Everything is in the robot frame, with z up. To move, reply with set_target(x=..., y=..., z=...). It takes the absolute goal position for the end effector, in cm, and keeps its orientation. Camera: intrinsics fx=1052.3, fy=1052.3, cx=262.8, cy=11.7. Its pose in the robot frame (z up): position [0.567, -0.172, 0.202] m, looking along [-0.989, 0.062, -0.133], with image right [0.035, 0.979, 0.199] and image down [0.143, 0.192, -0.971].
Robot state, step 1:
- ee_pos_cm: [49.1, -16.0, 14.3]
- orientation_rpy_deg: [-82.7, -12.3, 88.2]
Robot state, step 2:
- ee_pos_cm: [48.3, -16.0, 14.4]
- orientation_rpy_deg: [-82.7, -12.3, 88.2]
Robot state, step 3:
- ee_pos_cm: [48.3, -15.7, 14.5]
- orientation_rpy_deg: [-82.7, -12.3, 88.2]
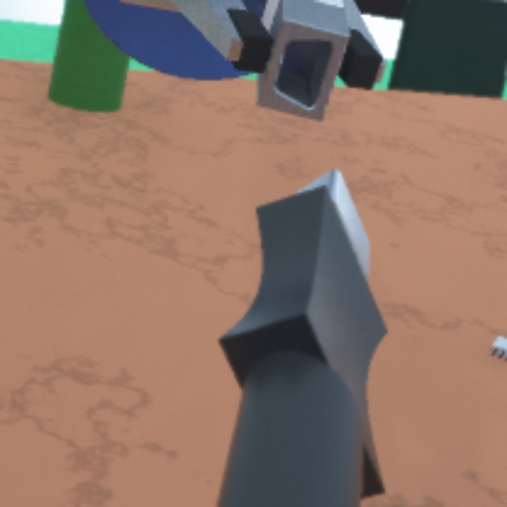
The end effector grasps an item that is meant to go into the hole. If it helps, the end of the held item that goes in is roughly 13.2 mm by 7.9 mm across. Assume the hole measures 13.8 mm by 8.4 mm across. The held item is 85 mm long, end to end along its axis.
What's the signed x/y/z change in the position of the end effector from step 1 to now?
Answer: [-0.8, 0.3, 0.2]

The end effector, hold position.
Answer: set_target(x=48.3, y=-15.7, z=14.5)

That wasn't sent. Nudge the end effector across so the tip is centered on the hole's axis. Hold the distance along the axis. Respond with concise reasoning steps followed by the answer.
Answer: Now at [48.3, -15.7, 14.5]
Move by [0.0, -0.2, 0.1]
x: 48.3 + 0.0 = 48.3
y: -15.7 - 0.2 = -15.9
z: 14.5 + 0.1 = 14.6
Final answer: set_target(x=48.3, y=-15.9, z=14.6)
